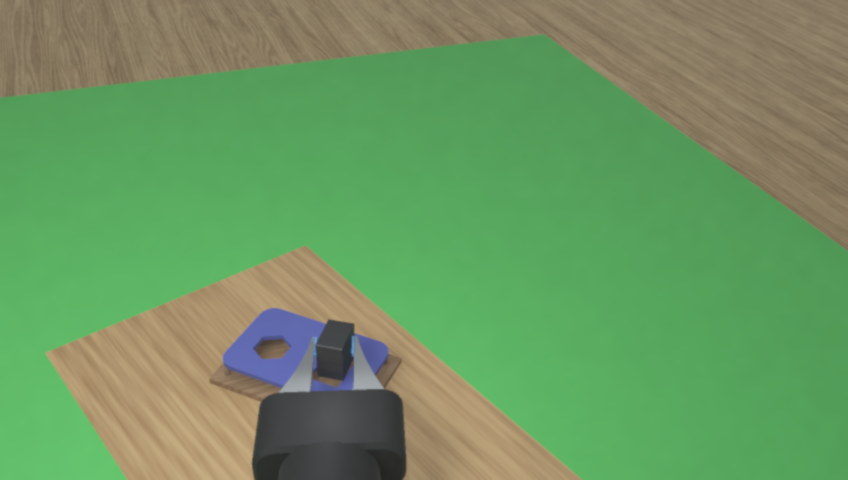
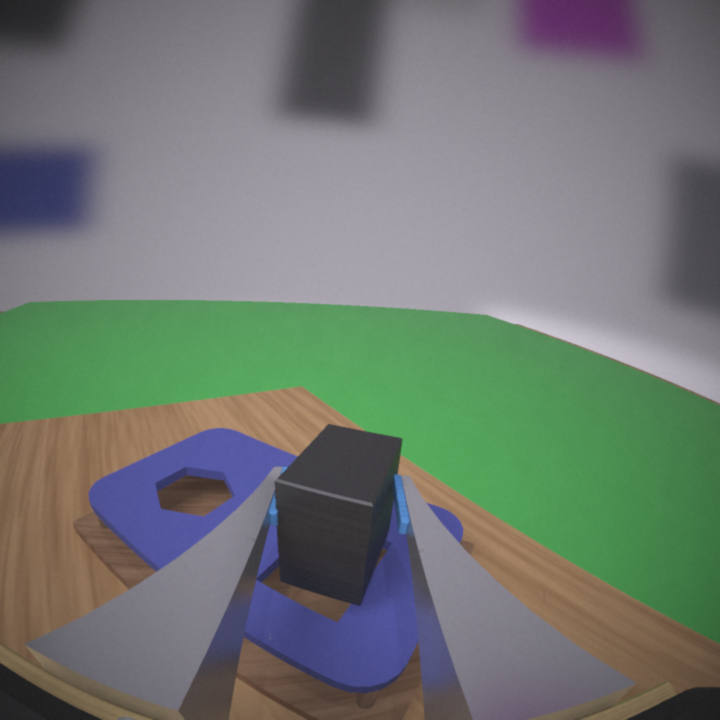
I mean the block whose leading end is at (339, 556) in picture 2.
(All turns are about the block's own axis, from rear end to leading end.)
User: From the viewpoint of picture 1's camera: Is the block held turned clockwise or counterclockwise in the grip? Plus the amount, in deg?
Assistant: clockwise, 17°

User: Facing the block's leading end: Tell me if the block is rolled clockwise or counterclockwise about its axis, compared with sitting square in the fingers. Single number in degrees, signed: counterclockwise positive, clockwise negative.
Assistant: 17

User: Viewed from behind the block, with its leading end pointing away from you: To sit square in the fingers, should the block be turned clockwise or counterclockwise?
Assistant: counterclockwise
